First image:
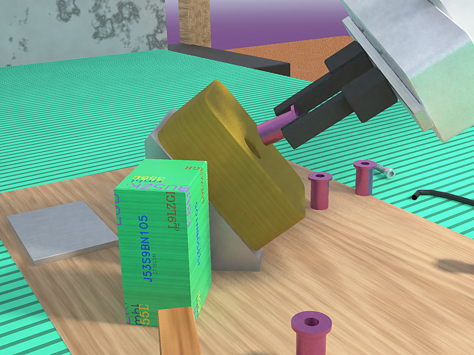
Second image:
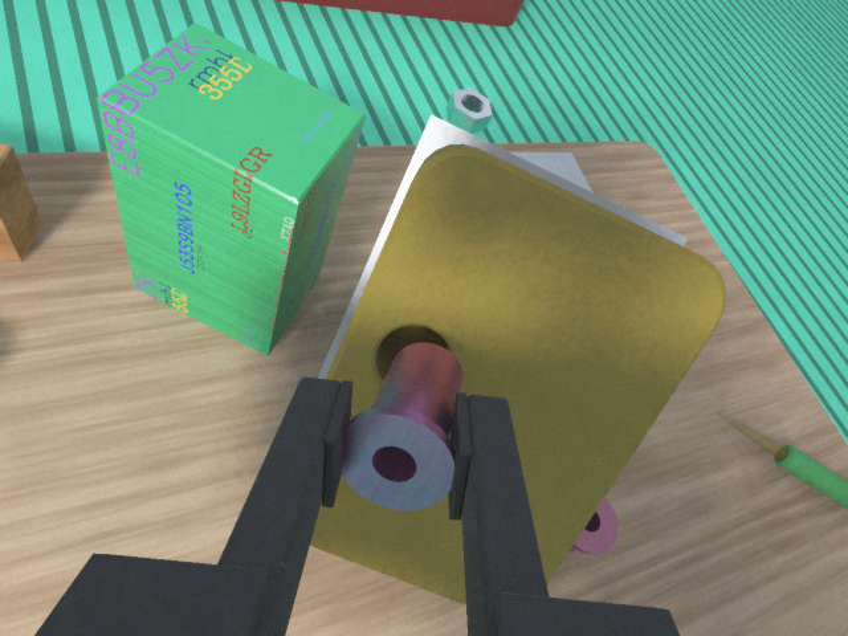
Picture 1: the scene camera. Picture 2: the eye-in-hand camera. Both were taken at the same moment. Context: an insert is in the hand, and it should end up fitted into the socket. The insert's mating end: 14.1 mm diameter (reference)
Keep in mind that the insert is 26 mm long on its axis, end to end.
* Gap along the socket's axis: 8.9 mm
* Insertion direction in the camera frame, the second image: [0.03, -0.31, 0.95]
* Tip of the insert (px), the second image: [427, 374]
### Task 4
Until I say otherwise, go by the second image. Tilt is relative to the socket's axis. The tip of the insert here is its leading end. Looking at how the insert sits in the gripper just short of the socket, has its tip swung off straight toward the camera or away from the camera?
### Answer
Its tip has swung 10° toward the camera.
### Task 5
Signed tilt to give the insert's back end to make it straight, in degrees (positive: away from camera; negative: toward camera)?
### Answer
-10°
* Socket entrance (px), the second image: [413, 363]
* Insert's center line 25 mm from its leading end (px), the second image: [395, 460]
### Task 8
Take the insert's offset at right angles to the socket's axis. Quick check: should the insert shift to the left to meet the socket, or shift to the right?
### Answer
It should shift to the left.
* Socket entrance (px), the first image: [253, 148]
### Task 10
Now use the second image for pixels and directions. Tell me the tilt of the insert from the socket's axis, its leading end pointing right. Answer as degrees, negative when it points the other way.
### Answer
9
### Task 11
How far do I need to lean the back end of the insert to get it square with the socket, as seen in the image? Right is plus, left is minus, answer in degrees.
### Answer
9°
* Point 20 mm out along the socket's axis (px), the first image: [279, 128]
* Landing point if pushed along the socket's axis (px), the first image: [251, 143]
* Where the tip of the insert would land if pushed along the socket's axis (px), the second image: [428, 356]
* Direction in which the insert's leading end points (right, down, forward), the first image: [-0.88, 0.36, 0.32]
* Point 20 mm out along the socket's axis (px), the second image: [409, 406]
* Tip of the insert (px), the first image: [262, 135]
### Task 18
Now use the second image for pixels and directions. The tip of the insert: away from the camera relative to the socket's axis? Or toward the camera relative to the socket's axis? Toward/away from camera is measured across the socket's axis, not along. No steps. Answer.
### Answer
Toward
